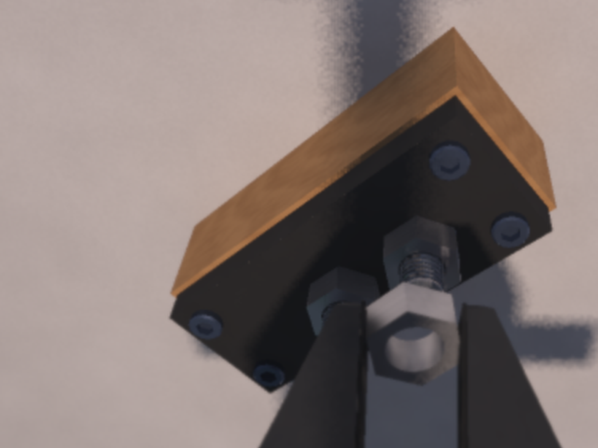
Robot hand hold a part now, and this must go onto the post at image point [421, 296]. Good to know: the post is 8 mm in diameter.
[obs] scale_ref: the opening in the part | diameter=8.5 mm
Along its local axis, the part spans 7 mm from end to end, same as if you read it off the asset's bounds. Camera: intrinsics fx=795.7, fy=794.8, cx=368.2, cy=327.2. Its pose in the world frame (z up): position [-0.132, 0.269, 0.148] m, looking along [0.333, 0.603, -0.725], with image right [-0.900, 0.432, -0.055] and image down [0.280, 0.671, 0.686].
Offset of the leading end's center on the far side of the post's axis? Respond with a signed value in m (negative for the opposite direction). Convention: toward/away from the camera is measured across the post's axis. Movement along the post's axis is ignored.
-0.0091

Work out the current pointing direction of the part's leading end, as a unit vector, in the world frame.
[0.10, 0.01, -0.99]

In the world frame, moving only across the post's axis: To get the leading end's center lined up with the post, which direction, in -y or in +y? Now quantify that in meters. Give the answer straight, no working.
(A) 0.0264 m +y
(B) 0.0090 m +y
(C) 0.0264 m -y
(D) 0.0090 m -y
B

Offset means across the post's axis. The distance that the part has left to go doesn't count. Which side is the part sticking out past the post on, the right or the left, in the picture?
left

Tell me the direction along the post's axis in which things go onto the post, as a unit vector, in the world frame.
[0.00, 0.00, -1.00]

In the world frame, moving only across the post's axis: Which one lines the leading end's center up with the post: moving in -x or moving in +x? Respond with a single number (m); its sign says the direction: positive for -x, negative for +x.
-0.0022

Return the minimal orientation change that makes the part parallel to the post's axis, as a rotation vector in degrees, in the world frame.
[0, 6, 0]
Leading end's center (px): (411, 319)
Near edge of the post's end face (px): (422, 279)
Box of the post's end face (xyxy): [399, 279, 444, 313]
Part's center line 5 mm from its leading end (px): (413, 341)
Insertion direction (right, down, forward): [0.06, -0.69, 0.73]
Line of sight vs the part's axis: 40 degrees
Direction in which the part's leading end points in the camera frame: [-0.03, -0.65, 0.76]
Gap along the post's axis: 0.0156 m
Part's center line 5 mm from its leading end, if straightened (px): (410, 342)
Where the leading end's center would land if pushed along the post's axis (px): (412, 254)
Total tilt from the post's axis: 6 degrees
